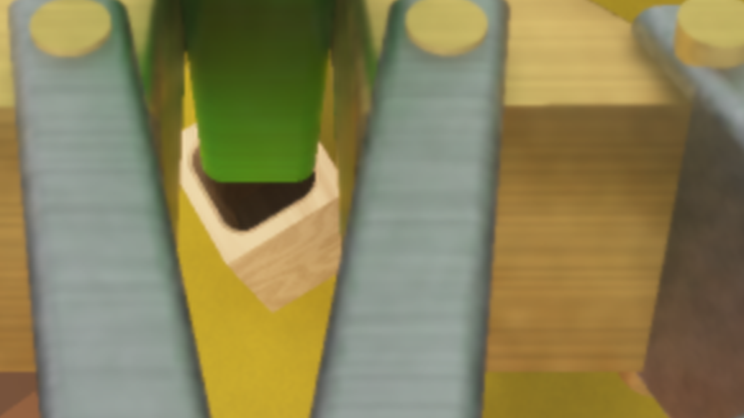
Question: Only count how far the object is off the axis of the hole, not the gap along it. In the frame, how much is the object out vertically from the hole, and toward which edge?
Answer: 5 mm, toward the bottom edge

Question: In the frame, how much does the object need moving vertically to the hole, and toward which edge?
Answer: 5 mm, toward the top edge

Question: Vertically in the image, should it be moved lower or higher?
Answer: Higher

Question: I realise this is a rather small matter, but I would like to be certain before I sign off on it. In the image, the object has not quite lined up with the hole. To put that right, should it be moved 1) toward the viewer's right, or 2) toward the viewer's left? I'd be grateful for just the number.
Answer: 2

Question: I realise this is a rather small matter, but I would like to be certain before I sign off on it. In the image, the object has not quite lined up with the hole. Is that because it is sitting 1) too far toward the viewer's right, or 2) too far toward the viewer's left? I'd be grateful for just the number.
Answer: 1

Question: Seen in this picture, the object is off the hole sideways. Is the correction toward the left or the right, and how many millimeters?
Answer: Toward the left, 6 mm

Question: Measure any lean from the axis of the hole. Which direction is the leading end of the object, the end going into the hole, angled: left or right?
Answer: left

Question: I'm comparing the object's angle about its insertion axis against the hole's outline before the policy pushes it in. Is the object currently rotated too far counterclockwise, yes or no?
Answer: No.

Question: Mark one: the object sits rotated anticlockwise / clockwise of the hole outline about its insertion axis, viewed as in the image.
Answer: clockwise
